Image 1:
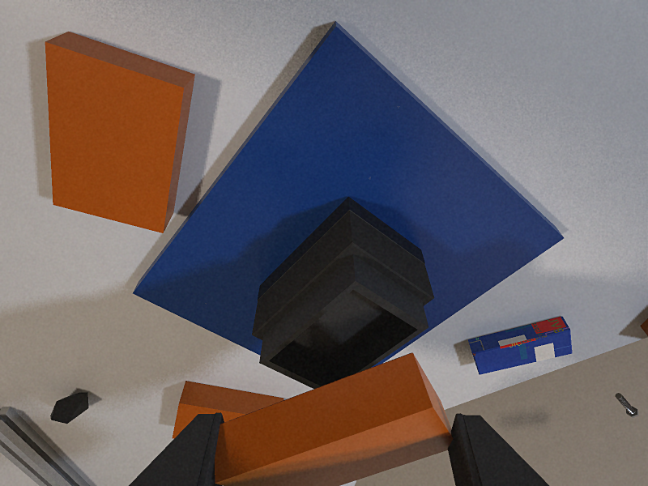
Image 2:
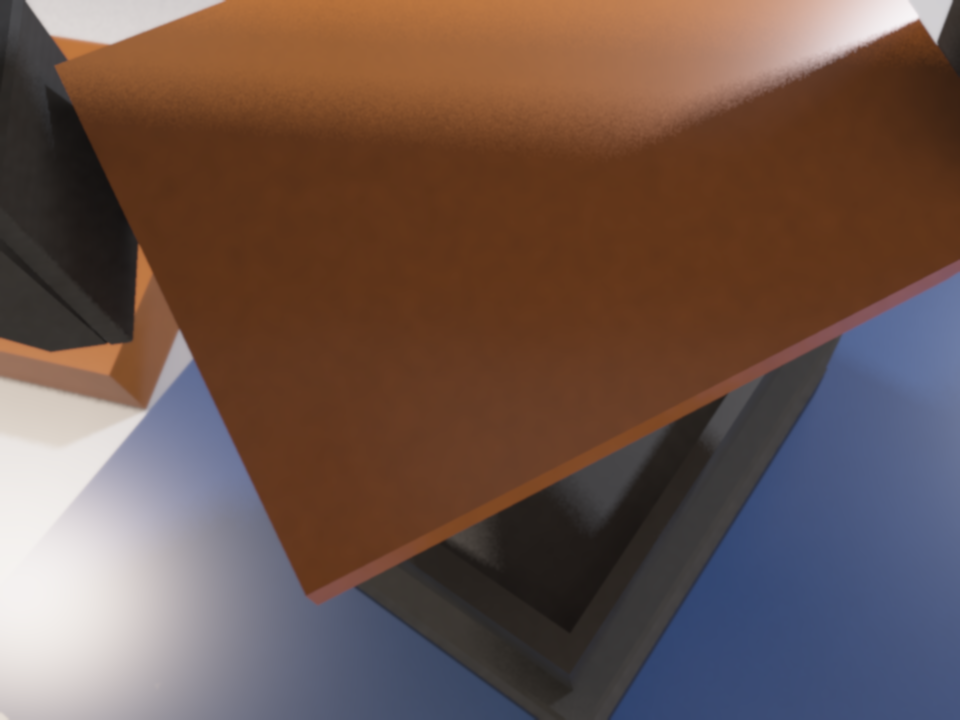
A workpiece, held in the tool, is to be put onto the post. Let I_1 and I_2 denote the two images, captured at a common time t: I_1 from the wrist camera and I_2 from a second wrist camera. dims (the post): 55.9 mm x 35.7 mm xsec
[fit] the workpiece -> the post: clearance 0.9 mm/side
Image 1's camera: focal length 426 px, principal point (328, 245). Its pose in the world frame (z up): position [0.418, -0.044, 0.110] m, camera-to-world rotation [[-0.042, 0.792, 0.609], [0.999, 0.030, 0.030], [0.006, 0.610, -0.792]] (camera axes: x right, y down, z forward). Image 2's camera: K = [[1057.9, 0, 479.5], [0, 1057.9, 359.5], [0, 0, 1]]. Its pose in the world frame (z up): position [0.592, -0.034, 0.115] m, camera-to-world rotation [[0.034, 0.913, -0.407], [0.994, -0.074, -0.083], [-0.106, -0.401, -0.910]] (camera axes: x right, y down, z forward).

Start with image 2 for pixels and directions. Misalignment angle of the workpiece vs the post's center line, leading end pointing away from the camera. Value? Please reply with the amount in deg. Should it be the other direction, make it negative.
9
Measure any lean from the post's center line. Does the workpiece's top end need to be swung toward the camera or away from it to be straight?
The top end needs to be swung away from the camera.
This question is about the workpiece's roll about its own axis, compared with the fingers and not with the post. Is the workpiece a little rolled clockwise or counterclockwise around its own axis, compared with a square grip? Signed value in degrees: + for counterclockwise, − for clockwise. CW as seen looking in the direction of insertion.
21
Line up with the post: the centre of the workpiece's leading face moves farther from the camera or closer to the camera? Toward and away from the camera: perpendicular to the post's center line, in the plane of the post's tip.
closer
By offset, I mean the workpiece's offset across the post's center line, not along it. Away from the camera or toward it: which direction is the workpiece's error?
Away from the camera.
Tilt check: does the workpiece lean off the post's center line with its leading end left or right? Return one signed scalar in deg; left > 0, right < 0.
11
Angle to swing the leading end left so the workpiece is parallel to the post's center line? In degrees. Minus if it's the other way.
-11
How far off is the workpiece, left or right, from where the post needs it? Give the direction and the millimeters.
2.5 mm left
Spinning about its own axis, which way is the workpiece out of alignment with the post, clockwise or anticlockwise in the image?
It's out clockwise.
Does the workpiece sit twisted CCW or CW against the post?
It sits twisted 27° CW.
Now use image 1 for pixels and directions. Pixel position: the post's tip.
(340, 345)
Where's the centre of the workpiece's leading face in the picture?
(336, 411)
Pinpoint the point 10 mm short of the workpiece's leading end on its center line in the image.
(342, 444)
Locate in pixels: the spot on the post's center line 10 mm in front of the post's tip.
(341, 368)
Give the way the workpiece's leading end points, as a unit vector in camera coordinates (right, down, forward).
[-0.19, -0.72, 0.67]
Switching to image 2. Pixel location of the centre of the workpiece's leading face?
(536, 222)
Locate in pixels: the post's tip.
(574, 367)
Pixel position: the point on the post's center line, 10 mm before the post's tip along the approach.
(571, 329)
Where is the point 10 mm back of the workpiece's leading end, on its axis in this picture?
(555, 173)
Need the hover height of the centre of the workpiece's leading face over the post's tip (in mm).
28.2
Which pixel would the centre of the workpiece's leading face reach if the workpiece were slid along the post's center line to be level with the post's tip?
(550, 352)
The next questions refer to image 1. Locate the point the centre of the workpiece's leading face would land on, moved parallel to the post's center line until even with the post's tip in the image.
(334, 342)
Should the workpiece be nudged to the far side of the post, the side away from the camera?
Yes
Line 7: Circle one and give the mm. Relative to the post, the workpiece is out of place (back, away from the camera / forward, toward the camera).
Forward, toward the camera, 2.3 mm
